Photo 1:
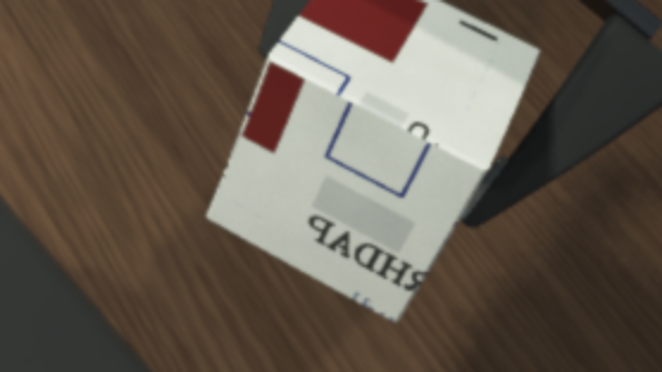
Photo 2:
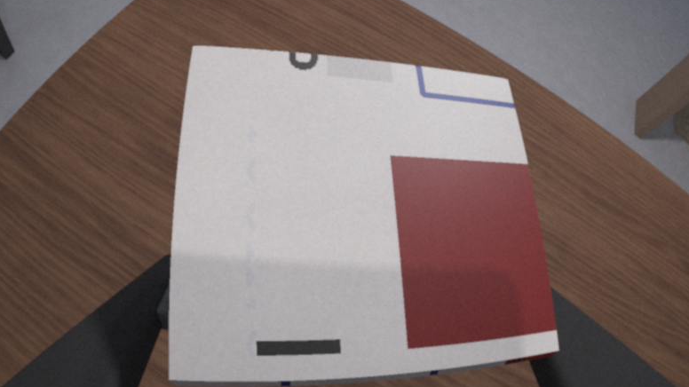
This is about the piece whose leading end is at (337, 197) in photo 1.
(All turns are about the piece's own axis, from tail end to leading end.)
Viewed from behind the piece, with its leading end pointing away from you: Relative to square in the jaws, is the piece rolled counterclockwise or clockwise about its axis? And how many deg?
Clockwise, 12.9°
